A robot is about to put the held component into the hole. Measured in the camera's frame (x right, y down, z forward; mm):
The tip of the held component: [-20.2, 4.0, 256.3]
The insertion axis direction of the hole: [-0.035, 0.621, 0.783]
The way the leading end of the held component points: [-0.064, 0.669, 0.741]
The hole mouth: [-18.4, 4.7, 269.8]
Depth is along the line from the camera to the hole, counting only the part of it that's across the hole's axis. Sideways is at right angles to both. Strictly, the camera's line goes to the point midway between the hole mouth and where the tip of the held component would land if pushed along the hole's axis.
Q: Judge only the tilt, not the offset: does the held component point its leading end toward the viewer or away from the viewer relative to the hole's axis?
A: Toward
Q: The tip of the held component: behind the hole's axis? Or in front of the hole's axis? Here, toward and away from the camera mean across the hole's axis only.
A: In front
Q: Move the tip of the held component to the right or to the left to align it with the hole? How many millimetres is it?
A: 2.8 mm right
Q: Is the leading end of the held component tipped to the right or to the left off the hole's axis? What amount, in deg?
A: 2° left
